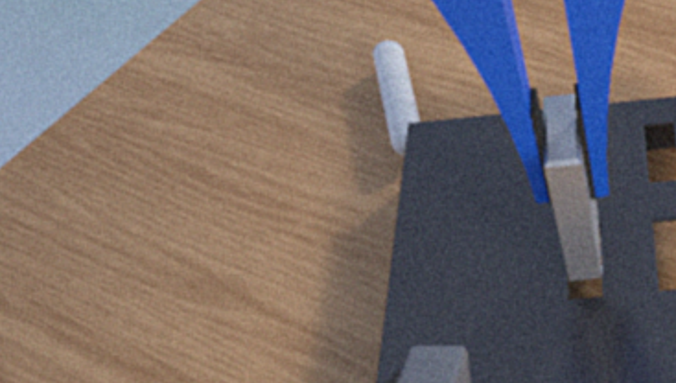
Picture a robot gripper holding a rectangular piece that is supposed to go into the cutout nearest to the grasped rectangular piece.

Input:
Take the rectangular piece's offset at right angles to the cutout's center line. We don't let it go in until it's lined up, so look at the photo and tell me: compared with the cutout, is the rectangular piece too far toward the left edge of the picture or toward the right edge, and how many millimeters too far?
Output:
Toward the right edge, 1.1 mm
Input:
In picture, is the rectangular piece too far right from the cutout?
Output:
Yes
